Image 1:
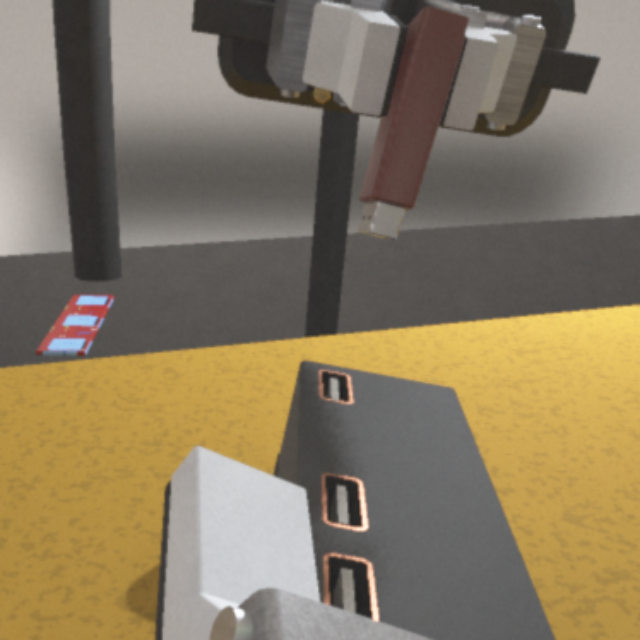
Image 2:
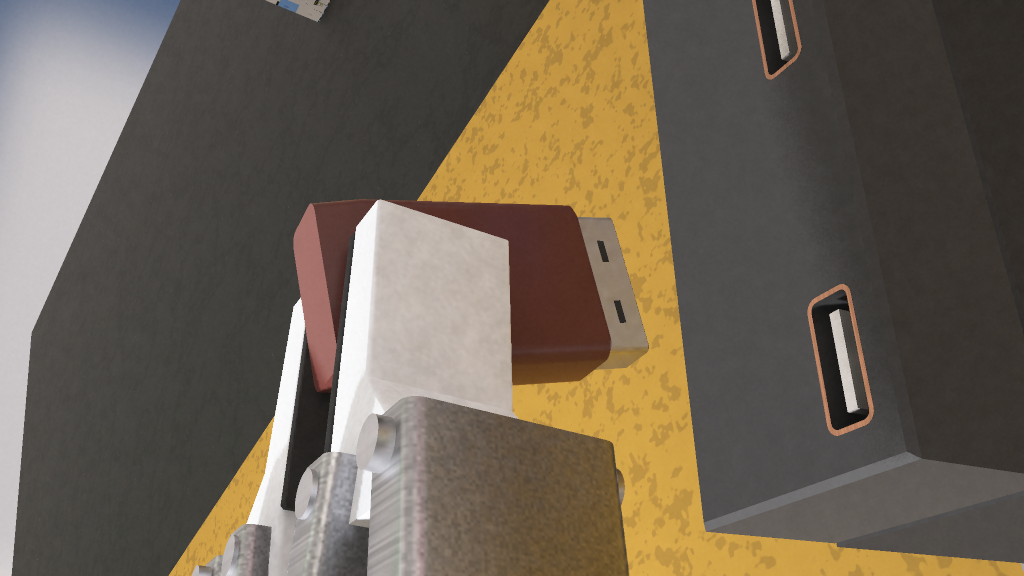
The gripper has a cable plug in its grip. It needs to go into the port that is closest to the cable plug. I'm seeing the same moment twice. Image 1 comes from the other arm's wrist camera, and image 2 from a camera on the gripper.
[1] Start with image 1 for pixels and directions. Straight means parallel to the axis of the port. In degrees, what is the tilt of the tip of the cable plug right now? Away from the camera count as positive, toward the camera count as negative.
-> -11°
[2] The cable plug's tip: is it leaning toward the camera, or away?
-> toward
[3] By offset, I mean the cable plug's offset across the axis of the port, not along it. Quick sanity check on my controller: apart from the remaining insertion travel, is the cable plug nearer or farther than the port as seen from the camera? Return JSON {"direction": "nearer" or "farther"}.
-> {"direction": "nearer"}
